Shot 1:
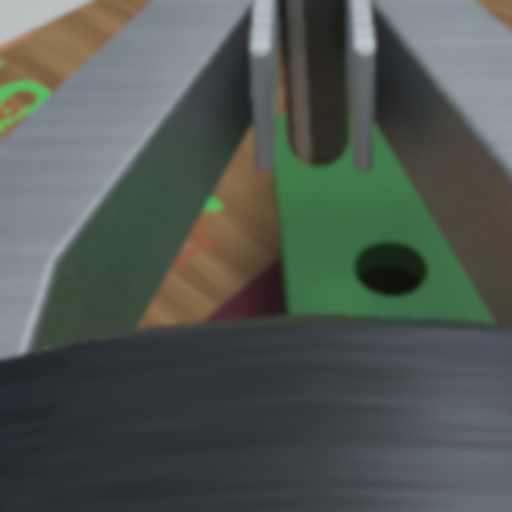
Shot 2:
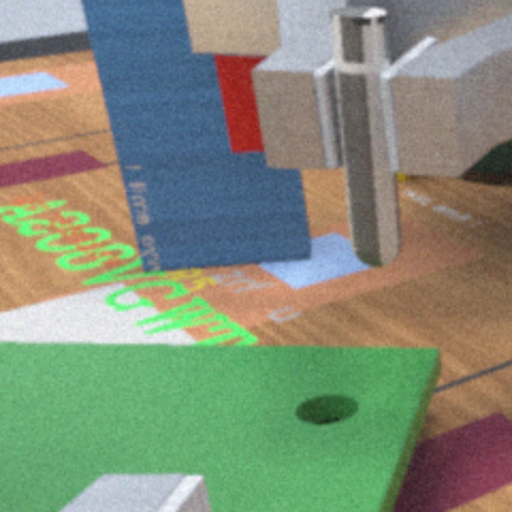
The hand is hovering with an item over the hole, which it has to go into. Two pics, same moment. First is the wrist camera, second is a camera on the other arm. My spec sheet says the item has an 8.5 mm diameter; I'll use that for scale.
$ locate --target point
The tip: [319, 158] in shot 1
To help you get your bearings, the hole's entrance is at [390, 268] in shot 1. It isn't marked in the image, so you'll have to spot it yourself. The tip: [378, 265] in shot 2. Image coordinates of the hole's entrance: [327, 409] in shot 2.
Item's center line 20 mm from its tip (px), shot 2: [369, 151]
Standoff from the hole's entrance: 26.1 mm
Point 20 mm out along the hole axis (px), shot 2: [311, 308]
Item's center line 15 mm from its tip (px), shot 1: [315, 68]
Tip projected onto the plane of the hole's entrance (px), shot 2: [394, 397]
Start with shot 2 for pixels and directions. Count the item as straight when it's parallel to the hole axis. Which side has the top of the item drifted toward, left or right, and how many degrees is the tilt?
Right, 2°
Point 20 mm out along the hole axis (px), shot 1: [393, 164]
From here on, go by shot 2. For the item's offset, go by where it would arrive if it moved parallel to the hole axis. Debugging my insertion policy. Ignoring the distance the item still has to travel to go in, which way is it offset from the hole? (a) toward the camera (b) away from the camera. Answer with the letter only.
b
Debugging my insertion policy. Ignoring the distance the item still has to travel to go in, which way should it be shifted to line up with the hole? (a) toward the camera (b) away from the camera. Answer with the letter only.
a
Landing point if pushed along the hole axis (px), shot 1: [321, 299]
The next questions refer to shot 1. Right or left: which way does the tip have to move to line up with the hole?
Right
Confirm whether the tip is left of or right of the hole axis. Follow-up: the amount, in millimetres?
Left, 10.3 mm
